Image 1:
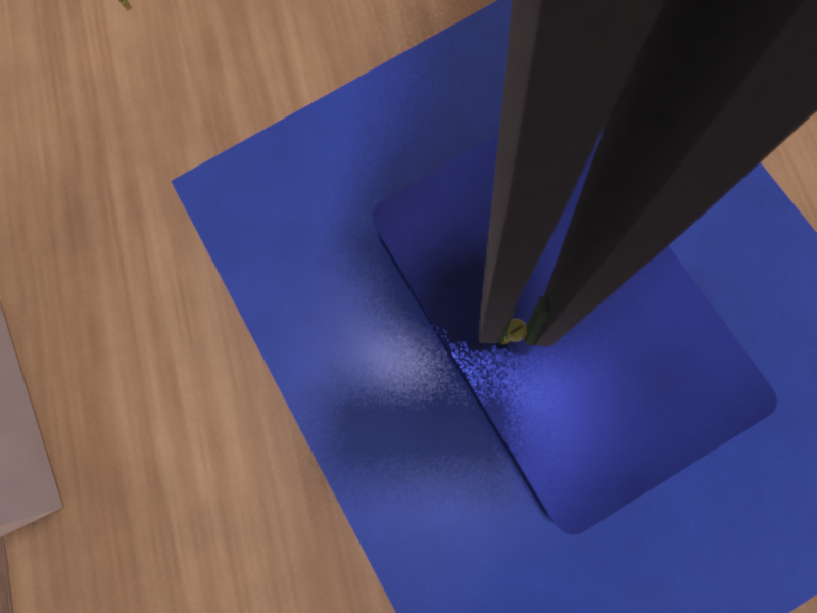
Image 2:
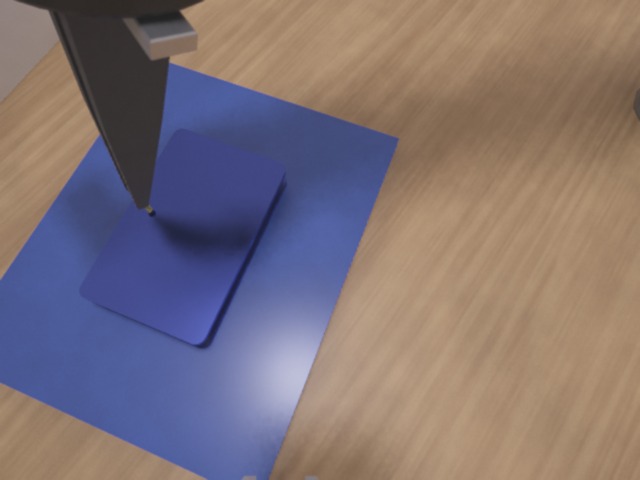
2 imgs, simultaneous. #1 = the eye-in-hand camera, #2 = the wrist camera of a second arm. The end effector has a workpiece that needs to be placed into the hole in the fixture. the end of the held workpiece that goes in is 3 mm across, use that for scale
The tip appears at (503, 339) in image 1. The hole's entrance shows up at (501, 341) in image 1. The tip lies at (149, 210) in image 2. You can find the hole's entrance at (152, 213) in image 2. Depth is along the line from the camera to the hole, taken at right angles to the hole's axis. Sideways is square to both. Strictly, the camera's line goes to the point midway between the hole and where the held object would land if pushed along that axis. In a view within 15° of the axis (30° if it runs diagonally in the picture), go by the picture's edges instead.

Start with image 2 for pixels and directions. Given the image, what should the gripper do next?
It's lined up and straight, so guide it straight in.
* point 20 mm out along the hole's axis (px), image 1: (512, 333)
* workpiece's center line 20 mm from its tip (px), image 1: (514, 330)
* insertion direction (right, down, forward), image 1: [0.05, 0.18, 0.98]
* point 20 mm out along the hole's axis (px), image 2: (139, 197)
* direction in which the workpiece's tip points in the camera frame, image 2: [0.00, 0.37, 0.93]
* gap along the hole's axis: 4 mm
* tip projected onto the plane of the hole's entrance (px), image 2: (152, 213)
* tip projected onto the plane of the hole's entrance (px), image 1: (501, 341)
